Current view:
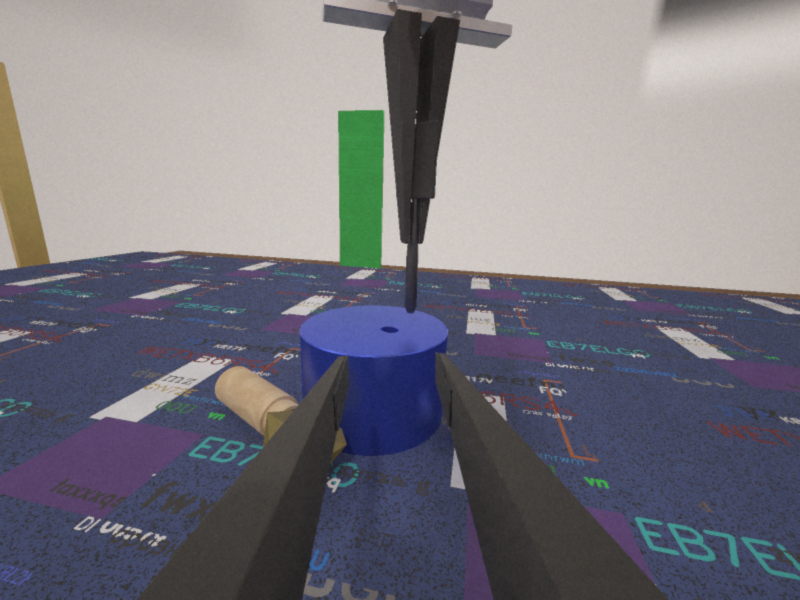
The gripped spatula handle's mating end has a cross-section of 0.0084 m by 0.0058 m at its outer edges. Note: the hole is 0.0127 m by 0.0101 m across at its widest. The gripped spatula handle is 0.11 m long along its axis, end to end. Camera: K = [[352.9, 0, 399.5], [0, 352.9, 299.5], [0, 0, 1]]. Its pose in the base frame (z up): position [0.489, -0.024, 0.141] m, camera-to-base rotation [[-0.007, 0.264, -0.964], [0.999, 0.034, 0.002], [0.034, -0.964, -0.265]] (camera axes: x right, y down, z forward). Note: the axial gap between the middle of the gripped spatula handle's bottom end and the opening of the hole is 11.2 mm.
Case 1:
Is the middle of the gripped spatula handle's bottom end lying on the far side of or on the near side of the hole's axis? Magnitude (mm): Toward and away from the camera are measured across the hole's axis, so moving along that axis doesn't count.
far side, 2 mm
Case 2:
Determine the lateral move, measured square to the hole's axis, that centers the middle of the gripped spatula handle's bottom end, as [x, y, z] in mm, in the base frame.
[2.2, -12.8, 0.0]
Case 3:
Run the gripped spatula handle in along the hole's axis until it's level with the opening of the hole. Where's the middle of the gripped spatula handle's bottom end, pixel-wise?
(409, 329)
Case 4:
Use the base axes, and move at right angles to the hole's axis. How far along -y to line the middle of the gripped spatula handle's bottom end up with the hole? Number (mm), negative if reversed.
13
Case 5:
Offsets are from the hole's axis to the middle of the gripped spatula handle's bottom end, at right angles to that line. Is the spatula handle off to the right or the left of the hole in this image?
The right
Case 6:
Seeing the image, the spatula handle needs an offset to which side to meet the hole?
The left
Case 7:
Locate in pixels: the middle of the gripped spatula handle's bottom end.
(410, 312)
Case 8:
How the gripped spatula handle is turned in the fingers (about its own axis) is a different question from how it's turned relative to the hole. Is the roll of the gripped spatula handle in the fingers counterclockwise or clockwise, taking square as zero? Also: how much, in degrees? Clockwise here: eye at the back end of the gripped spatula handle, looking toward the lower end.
Hard to tell from this view: somewhere between 3.0° clockwise and 33.0° counterclockwise. A closer look or another angle would help.
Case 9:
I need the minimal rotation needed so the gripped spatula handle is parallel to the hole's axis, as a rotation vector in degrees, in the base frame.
[0, 0, 0]
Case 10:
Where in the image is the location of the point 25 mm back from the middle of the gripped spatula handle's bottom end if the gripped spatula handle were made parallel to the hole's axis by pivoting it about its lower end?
(411, 274)
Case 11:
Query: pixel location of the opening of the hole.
(389, 329)
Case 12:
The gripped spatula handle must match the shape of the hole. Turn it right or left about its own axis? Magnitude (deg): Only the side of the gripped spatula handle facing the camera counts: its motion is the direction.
Unclear from this view: probably between 11.0° left and 25.0° right. A closer look or another angle would help.
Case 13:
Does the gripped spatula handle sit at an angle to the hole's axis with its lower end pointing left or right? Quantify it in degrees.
right, 0.3°
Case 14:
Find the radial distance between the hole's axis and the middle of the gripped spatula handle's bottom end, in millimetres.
13 mm
